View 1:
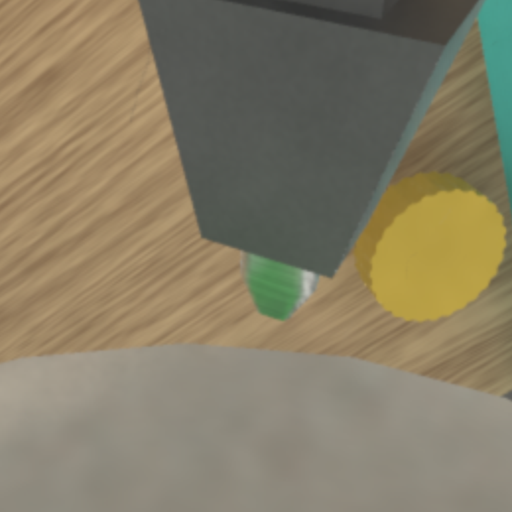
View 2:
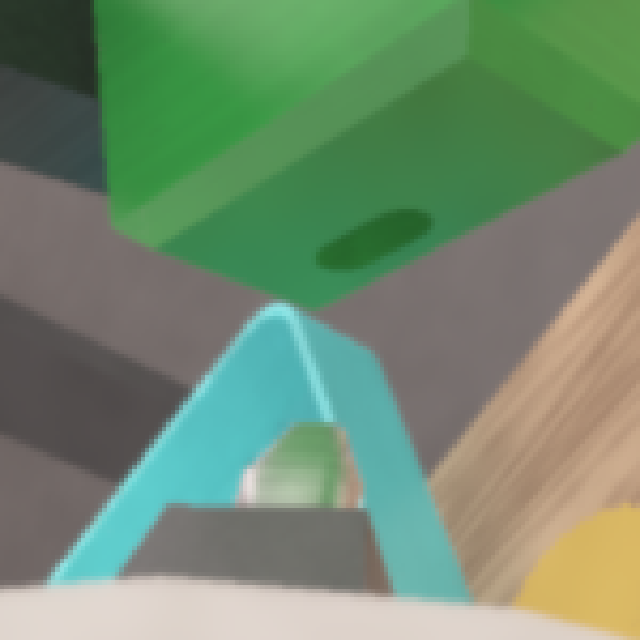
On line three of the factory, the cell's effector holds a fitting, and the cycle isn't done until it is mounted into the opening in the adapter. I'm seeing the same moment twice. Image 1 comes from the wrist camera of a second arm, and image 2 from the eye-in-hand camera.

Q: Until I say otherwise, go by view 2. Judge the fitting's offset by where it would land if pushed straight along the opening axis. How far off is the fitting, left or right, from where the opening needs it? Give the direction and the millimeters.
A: 5.4 mm left
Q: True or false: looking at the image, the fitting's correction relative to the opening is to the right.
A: True
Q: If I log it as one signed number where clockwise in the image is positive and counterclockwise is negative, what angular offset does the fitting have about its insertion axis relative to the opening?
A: 27°
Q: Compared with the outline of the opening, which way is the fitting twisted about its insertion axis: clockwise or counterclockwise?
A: It's twisted clockwise.
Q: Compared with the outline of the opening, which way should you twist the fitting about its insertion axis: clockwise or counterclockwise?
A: Twist it counterclockwise.
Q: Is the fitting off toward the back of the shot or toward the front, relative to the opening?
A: Toward the back
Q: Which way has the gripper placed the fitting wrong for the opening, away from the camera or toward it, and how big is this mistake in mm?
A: Away from the camera, 4.3 mm.
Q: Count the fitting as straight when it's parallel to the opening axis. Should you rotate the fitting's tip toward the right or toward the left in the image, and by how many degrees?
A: Toward the left, 16°
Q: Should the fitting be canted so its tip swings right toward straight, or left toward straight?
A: Left
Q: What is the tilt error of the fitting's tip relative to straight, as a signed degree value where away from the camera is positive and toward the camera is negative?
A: +19°
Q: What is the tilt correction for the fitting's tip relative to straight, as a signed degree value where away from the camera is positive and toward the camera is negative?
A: -19°
